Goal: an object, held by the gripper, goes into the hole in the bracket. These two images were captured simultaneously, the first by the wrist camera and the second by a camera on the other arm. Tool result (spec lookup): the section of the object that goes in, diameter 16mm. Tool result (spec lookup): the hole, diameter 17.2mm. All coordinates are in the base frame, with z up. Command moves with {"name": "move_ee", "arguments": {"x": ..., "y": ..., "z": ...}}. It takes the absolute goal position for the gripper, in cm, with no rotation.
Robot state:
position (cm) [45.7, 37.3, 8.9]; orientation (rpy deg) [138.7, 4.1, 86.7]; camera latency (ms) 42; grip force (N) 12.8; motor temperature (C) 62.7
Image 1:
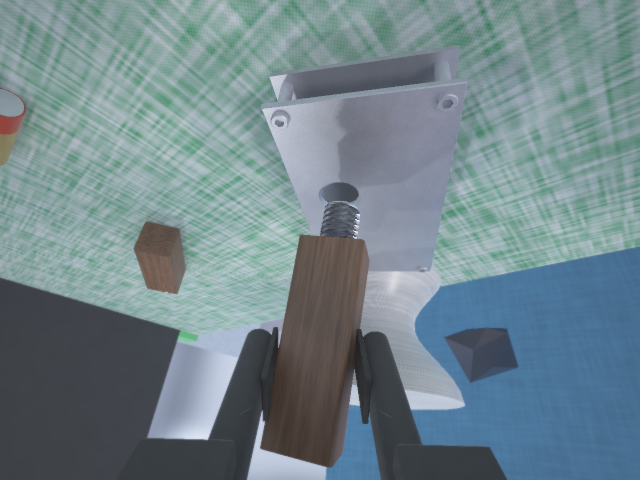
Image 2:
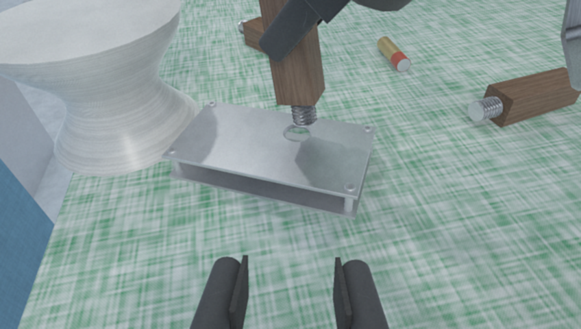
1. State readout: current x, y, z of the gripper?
[45.7, 37.3, 8.9]
